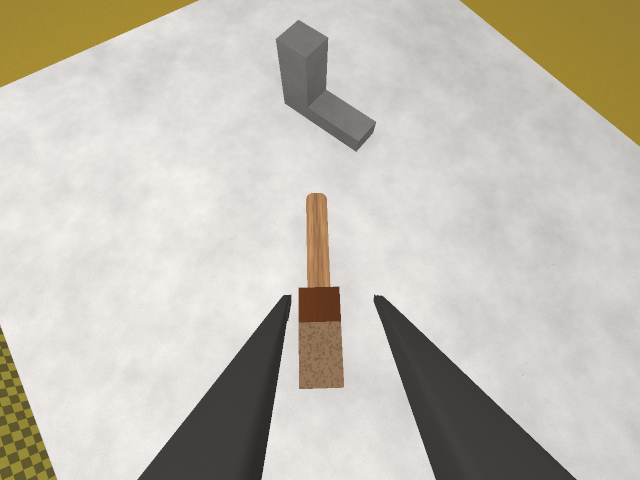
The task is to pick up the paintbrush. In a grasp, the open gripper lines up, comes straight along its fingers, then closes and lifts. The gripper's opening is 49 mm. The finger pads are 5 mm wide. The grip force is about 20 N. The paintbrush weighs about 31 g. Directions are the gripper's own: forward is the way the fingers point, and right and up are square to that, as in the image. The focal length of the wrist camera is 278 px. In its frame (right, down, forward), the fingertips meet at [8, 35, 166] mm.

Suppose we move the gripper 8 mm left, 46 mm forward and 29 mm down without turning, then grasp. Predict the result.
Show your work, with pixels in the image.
Open fingertips: [287, 301] and [349, 301]
Their height above the table: 7 mm
Way in: clear.
The fingers overlap it by 8 mm from their tips.
Width at the pads: 31 mm
Once gripped, the pads press on it head-on.
Weight: about 31 g
Center of mass: [318, 291]
The pads can hold that.
Answer: It's held firmly, and lifts cleanly.

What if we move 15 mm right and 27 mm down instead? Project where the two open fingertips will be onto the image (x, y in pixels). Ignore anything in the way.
[316, 336] and [394, 336]
